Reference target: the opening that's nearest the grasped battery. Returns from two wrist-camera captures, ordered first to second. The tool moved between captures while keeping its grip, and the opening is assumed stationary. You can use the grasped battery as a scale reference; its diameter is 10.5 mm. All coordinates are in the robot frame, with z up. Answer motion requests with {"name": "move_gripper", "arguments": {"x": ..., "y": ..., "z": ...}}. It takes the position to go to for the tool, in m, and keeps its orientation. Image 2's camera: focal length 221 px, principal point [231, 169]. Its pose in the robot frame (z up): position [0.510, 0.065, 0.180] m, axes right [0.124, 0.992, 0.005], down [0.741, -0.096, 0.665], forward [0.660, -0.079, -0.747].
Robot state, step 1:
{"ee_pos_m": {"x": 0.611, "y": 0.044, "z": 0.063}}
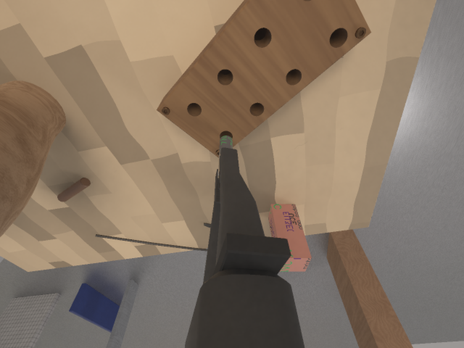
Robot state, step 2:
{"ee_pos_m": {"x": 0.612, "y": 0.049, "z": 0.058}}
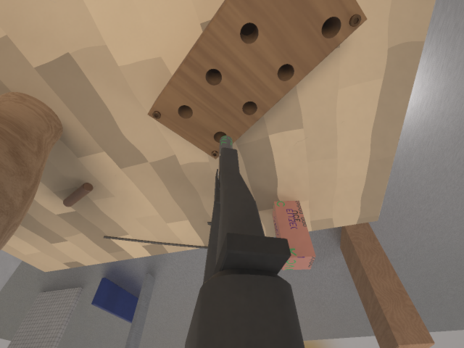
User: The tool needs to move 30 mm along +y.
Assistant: {"name": "move_gripper", "arguments": {"x": 0.612, "y": 0.079, "z": 0.058}}
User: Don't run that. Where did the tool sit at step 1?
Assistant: {"x": 0.611, "y": 0.044, "z": 0.063}
